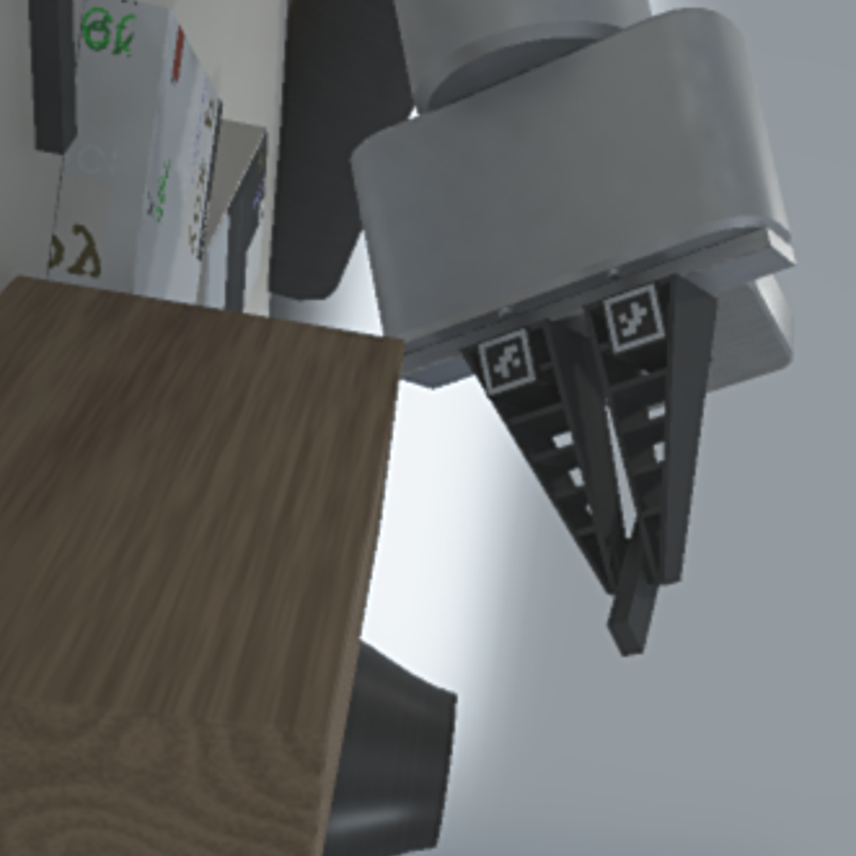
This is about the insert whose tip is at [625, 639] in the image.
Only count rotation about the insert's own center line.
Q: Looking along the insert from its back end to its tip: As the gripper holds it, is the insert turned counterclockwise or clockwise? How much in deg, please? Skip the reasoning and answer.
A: Counterclockwise, 4°
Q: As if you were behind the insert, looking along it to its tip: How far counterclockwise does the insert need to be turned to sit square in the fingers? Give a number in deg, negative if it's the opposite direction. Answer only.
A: -4
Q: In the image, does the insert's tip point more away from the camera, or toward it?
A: Toward
